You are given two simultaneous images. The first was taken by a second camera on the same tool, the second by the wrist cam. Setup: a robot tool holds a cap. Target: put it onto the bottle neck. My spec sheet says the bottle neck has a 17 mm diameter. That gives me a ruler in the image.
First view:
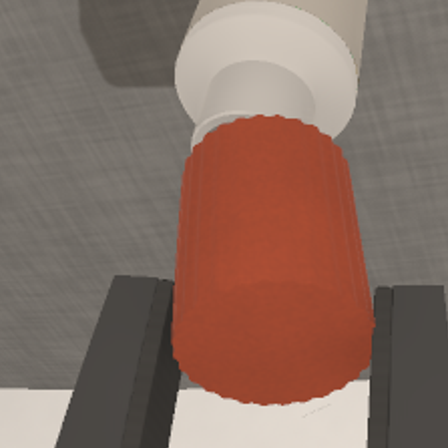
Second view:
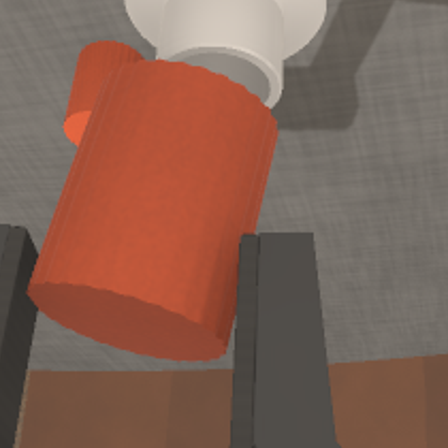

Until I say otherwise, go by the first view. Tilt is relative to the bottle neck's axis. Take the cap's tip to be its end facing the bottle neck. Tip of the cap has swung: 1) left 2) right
1

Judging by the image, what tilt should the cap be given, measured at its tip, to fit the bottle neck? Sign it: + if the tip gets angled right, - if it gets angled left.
9°

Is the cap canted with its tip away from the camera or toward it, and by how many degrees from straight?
Tip away from the camera, 7°

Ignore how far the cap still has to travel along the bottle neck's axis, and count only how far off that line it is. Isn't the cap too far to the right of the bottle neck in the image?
Yes

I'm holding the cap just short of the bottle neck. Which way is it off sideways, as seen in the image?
Right.

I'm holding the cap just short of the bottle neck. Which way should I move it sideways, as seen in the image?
Left.
